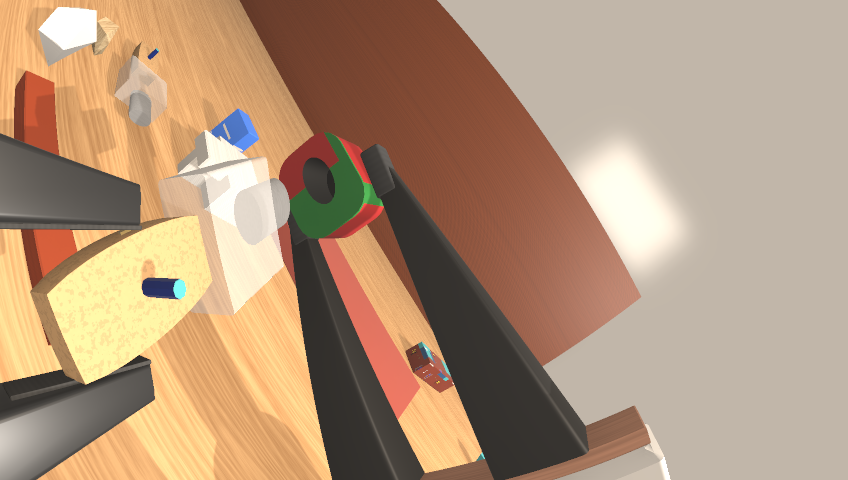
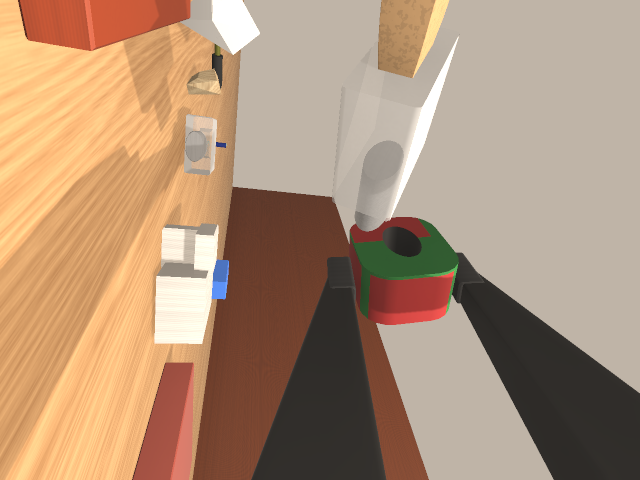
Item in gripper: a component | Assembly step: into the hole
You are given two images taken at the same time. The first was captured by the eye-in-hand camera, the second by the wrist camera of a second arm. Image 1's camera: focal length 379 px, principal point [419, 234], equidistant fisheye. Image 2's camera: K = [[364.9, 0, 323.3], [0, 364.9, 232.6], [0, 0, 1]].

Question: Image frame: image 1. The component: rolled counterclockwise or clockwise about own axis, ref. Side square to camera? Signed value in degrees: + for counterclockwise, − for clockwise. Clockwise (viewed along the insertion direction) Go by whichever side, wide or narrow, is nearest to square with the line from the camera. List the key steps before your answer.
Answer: Across its tip, its midline runs from [274, 179] to [281, 223]
Square to the camera, that would run from [267, 181] to [288, 222]
So it's rolled about 21° clockwise
=> -21

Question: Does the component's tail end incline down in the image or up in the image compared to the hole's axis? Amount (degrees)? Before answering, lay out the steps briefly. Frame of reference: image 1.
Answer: Tip at [277, 201]
50 mm back along its center line: [175, 259]
If it were straight, that would be at [139, 186]
The difference has a component of 63.2 px down in the image
At about 4.83 px/mm, that's 63.2 / 4.83 = 13.1 mm
Its tail end leans asin(13.1 / 50) = 15° that way, so its tip points up in the image
=> down, 15 deg

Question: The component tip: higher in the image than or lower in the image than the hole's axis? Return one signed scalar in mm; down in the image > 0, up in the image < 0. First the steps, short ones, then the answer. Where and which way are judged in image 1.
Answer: Tip at [277, 201], hole at [318, 180]
Gap along the axis ≈ 12.0 mm
Pushed straight in, it lands at [299, 204]
Its miss has a component of 27.0 px down in the image
Scale that way ≈ 2.99 px/mm
Offset = 27.0 / 2.99 = 9.0 mm
=> 9.0

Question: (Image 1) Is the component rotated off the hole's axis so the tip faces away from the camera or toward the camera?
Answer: away

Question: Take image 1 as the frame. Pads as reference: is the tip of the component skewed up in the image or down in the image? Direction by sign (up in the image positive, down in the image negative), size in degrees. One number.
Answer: 18

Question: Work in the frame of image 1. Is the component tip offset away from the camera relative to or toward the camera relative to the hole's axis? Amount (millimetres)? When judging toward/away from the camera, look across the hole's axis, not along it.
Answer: away, 5.9 mm

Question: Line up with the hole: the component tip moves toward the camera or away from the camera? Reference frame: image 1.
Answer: toward

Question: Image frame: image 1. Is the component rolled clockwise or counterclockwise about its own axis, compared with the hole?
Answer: clockwise

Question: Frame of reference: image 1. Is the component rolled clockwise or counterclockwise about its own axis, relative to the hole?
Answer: clockwise
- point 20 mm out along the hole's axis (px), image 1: [281, 171]
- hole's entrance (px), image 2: [401, 240]
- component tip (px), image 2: [372, 212]
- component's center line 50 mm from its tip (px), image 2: [415, 18]
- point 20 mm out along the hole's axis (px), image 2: [408, 179]
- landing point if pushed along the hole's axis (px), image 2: [370, 248]

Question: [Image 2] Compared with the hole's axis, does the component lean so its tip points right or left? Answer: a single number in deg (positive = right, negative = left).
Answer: -7
